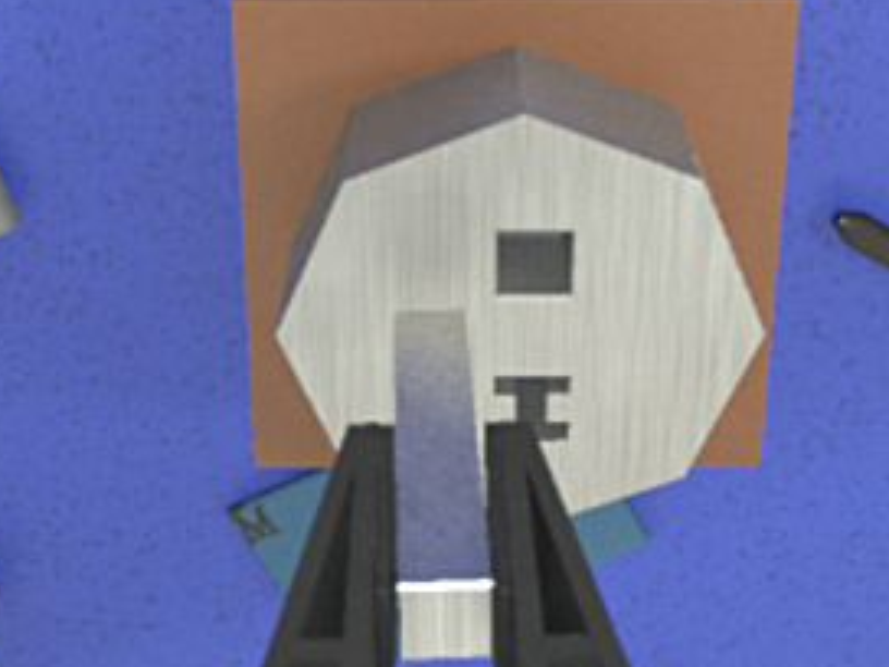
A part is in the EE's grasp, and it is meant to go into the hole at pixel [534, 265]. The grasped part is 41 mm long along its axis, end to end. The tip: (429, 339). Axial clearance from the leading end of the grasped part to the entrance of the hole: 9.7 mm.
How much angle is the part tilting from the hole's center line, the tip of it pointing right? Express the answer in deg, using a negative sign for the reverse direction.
-2
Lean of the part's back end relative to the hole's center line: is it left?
No
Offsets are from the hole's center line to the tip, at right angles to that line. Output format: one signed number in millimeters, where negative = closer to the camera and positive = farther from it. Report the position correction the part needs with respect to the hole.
-2.8
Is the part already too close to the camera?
No
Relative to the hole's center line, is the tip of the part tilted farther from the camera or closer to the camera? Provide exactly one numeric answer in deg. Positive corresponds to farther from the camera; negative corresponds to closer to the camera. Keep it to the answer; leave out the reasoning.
0
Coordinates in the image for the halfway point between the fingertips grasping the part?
(440, 487)
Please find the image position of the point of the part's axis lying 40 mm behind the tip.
(445, 615)
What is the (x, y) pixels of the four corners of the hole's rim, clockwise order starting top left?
(497, 232), (573, 232), (571, 297), (496, 297)
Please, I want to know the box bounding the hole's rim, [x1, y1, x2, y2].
[496, 232, 573, 297]
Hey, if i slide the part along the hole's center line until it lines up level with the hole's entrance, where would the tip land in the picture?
(429, 291)
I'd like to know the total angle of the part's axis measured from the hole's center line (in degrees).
2 degrees
